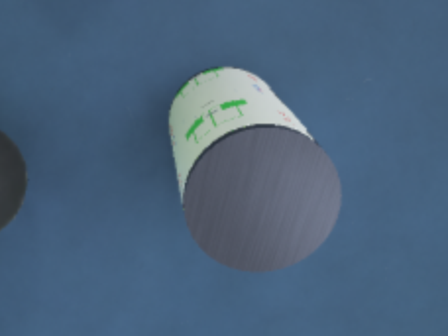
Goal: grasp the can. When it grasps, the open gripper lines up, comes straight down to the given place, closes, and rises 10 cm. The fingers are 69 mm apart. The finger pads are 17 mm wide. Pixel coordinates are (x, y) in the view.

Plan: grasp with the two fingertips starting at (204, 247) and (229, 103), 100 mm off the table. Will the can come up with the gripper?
Yes
